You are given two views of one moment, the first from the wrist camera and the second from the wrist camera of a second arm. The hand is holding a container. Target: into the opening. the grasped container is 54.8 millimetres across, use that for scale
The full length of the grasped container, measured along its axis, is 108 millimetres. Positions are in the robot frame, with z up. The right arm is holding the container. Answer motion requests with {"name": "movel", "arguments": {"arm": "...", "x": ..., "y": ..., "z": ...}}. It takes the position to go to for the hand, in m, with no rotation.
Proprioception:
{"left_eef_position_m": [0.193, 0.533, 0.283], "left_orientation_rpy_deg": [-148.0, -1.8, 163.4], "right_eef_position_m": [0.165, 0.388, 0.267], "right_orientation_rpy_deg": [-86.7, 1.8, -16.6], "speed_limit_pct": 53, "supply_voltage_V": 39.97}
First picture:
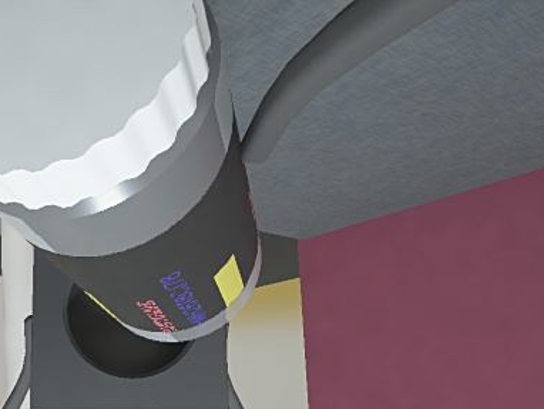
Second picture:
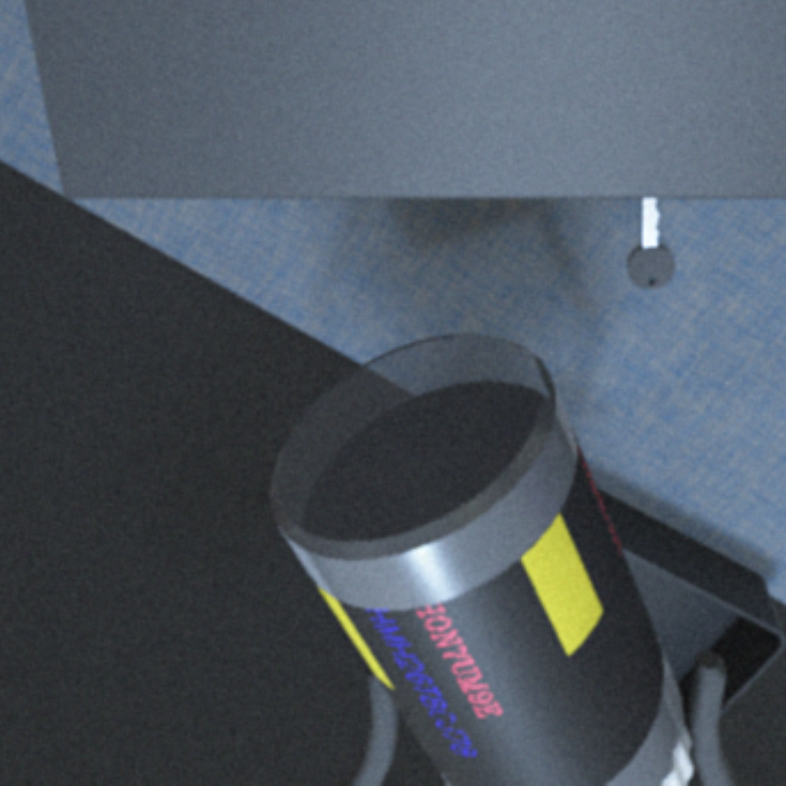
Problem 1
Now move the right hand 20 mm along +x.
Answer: {"name": "movel", "arguments": {"arm": "right", "x": 0.185, "y": 0.388, "z": 0.267}}
